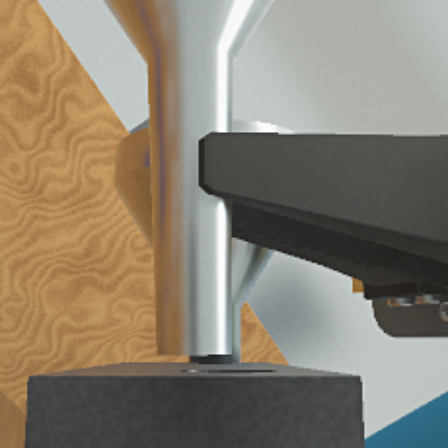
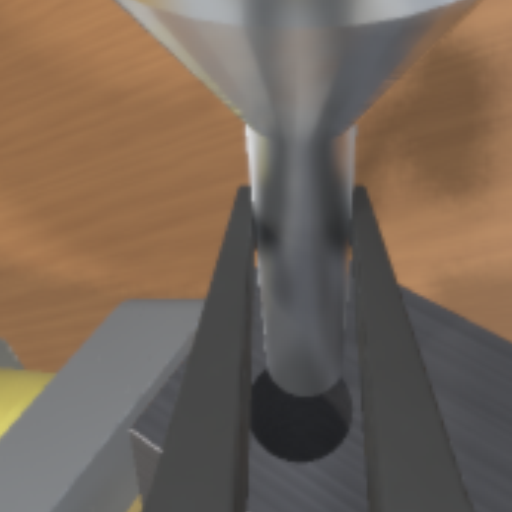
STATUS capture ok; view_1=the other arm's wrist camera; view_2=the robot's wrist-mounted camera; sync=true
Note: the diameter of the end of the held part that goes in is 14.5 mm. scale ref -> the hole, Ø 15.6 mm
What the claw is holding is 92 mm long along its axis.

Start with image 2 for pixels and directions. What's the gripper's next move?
Shift the held part 1 mm left and 6 mm to the near side. Then slide it straight in.
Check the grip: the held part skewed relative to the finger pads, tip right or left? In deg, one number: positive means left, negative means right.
0
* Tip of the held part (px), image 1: (194, 355)
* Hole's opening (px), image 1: (228, 371)
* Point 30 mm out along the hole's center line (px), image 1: (226, 186)
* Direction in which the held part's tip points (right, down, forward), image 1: [0.01, 0.98, -0.19]
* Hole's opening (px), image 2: (299, 407)
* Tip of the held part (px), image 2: (305, 359)
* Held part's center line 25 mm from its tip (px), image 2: (302, 239)
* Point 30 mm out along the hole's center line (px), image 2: (294, 263)
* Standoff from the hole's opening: 2 mm
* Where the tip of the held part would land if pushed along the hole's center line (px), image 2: (305, 369)
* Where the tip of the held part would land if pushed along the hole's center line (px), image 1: (194, 371)
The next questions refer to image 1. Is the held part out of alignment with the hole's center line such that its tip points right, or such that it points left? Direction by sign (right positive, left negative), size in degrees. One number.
1
